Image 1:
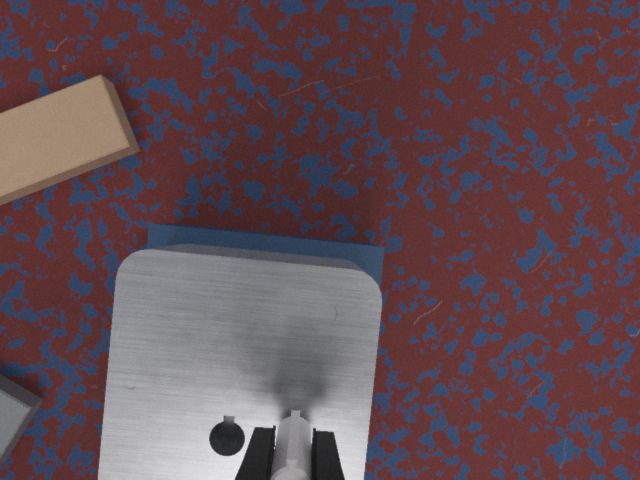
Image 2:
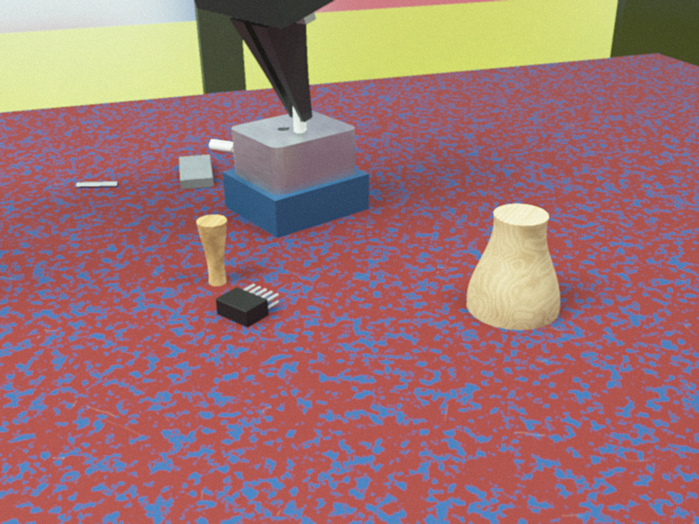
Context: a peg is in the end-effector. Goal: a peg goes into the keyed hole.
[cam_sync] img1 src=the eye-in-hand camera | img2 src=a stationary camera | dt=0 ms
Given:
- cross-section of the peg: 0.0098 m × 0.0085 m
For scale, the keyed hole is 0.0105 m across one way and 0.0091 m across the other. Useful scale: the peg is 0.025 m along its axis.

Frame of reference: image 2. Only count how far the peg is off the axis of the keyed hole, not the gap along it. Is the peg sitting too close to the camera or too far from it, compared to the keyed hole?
Too close
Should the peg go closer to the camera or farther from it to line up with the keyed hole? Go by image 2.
Farther
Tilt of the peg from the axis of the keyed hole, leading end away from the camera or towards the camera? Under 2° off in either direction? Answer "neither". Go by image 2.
neither
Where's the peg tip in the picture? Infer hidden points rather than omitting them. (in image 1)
(294, 431)
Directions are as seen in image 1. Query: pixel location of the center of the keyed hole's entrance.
(227, 438)
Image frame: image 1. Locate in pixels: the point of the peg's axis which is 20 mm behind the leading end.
(291, 474)
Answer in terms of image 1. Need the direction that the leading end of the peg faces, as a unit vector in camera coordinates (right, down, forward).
[-0.02, -0.04, 1.00]
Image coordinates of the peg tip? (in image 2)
(299, 131)
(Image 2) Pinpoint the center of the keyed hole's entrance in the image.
(283, 129)
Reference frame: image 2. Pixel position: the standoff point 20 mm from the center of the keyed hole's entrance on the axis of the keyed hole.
(281, 103)
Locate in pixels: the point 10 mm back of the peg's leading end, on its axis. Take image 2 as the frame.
(299, 118)
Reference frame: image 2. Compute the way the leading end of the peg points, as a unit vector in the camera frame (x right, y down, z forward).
[0.02, 0.89, 0.46]
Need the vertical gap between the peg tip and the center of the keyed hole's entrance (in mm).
1.1 mm
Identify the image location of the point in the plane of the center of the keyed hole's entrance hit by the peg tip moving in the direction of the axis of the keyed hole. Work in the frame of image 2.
(299, 133)
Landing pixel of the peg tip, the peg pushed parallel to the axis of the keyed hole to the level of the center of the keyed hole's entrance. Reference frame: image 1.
(294, 429)
